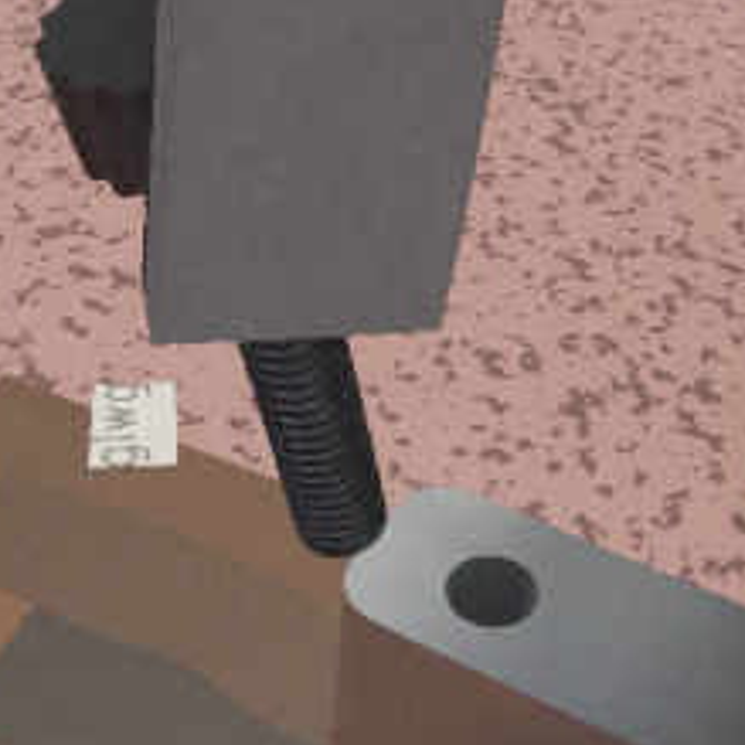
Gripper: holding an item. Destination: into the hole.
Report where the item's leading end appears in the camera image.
(342, 522)

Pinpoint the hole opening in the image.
(491, 590)

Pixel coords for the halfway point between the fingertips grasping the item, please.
(250, 207)

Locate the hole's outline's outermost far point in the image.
(494, 555)

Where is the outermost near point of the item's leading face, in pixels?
(336, 560)

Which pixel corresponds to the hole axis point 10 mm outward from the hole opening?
(504, 529)

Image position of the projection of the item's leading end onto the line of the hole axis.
(505, 523)

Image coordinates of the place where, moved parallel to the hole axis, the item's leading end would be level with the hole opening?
(337, 589)

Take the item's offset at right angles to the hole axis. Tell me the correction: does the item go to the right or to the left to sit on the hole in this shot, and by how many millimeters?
To the right, 17.2 millimeters

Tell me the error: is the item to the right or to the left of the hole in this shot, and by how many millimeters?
To the left, 17.2 millimeters

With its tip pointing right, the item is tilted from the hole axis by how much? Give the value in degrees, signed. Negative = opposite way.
11

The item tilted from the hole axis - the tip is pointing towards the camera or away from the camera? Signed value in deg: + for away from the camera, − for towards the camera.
9

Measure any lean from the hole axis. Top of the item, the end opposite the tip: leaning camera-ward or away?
Camera-ward
